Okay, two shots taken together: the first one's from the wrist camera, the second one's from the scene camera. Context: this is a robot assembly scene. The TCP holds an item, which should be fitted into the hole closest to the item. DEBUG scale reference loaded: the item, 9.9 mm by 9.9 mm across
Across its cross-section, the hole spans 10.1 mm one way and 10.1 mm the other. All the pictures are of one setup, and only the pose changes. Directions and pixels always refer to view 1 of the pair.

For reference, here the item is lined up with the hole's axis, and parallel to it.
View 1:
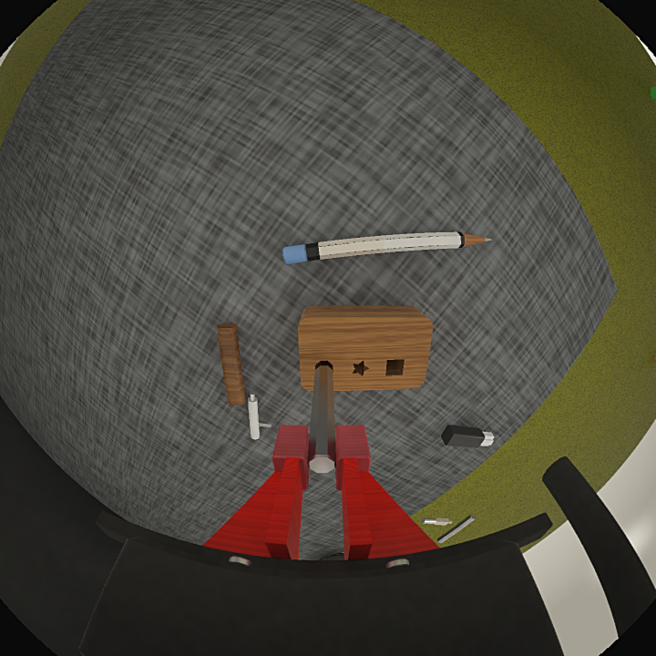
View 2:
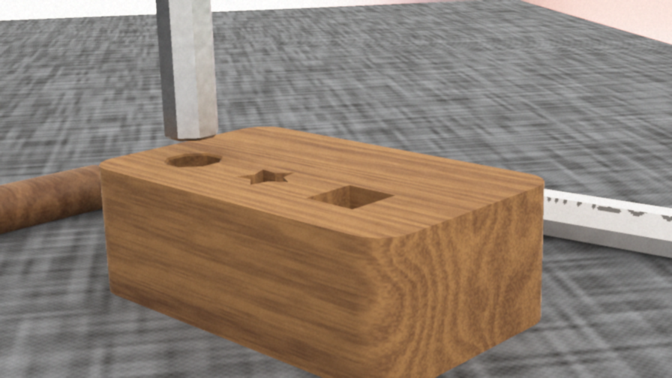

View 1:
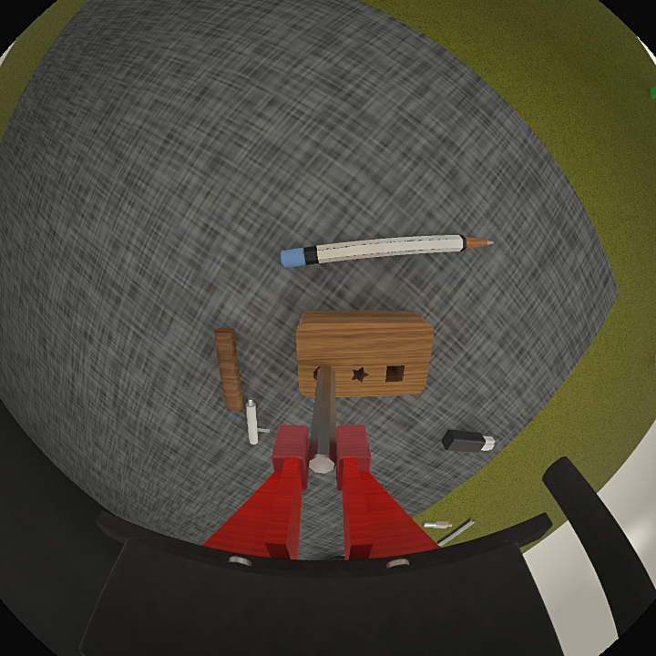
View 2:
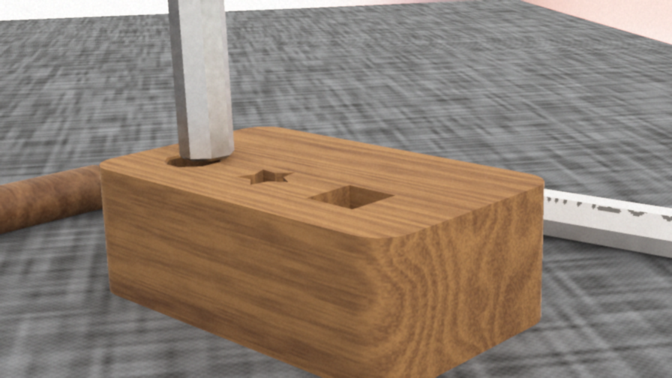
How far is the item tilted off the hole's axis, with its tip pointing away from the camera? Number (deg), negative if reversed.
-0.1
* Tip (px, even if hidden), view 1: [326, 372]
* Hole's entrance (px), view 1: [322, 375]

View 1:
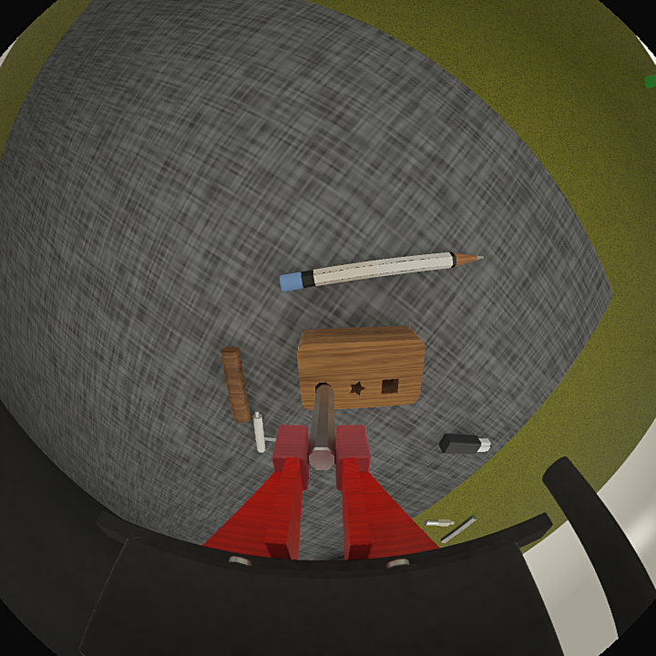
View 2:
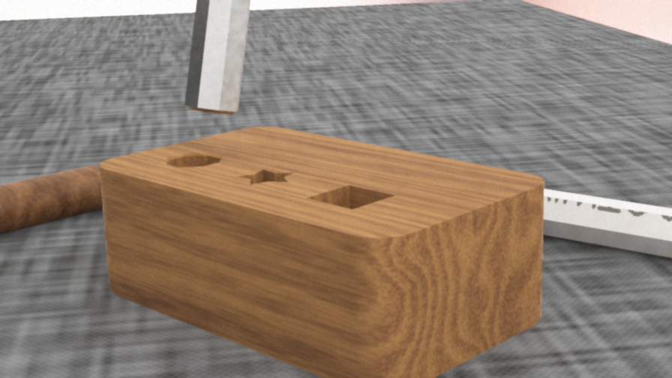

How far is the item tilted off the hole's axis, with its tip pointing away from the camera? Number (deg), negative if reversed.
12.7
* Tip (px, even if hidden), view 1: [325, 392]
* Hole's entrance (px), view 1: [323, 390]

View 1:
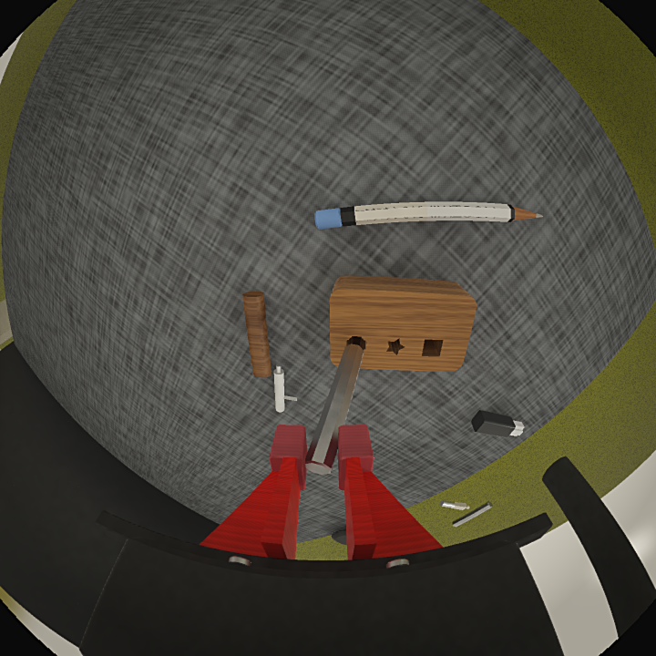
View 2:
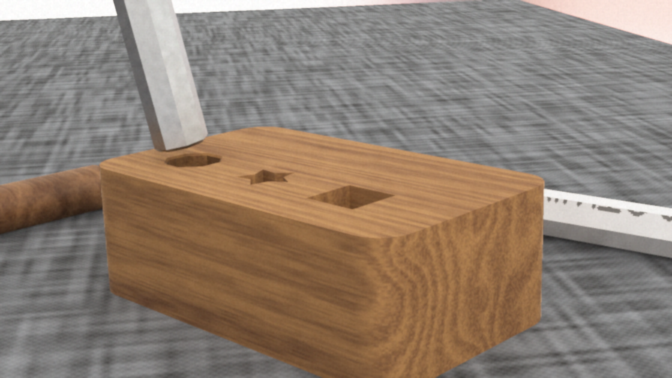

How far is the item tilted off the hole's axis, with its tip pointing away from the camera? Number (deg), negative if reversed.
-8.5
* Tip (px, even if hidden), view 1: [354, 351]
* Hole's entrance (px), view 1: [356, 345]

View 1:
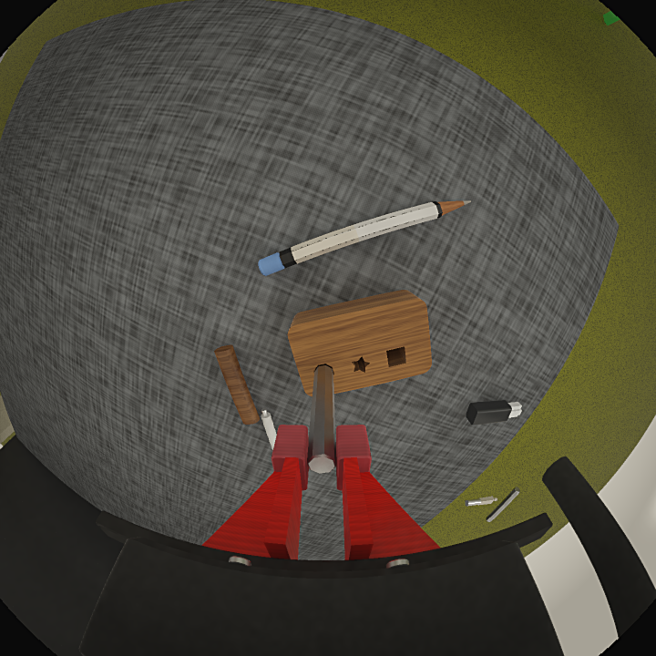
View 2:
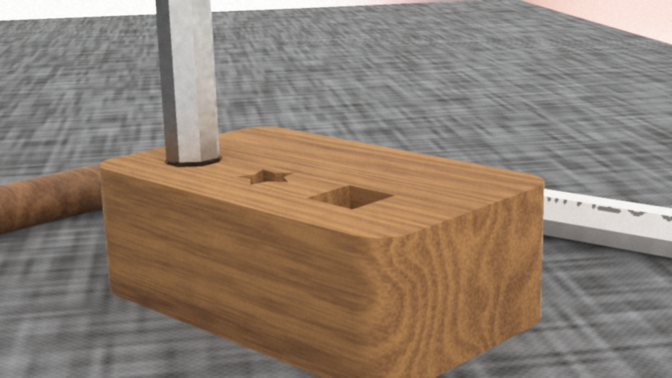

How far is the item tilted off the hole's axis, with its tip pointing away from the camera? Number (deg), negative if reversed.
0.0
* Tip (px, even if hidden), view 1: [323, 372]
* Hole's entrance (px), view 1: [324, 372]
